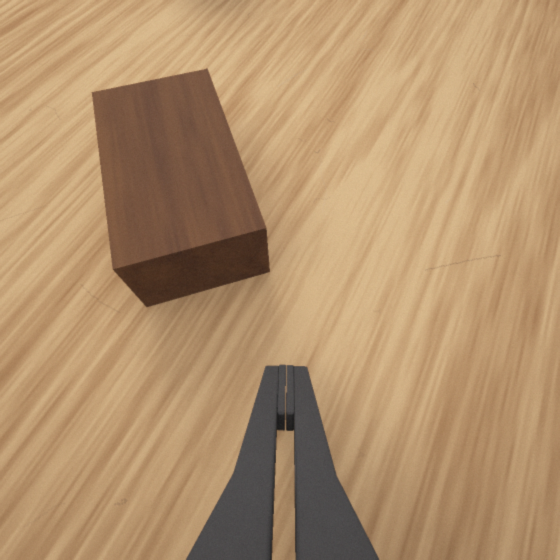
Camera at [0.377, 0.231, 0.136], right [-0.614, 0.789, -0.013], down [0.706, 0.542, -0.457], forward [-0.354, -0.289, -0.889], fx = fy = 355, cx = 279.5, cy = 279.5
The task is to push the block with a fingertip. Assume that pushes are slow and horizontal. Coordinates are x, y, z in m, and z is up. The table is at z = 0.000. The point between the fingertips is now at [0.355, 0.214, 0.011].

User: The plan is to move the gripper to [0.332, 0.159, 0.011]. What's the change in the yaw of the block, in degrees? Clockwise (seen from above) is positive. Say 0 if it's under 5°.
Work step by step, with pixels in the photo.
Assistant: The push goes from [286, 372] to [216, 246].
In the photo, it goes mostly up.
The center of mass is at [179, 180]. Projected to the push's height, it's at [181, 188].
The push's line passes through the center of mass.
Pushing up, through the center of mass, slides it with almost no turn.
Answer: 0

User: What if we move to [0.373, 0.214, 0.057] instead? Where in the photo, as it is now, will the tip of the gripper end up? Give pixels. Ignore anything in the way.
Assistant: [235, 392]

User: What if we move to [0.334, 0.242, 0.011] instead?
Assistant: [387, 375]

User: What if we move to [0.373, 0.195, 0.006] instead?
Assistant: [214, 381]
